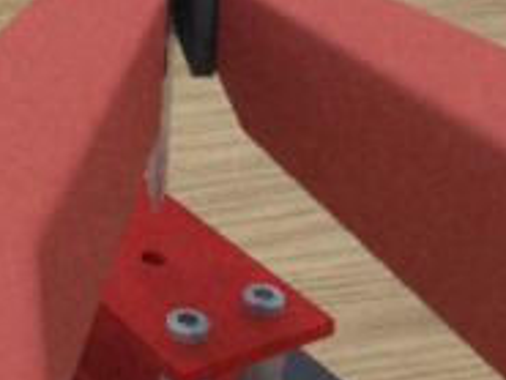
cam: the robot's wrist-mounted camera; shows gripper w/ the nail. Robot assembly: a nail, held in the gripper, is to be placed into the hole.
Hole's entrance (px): (153, 257)
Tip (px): (155, 213)
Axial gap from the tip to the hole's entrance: 6 mm
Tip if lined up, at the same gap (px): (155, 212)
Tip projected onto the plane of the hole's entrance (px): (153, 257)
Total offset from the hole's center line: 0 mm
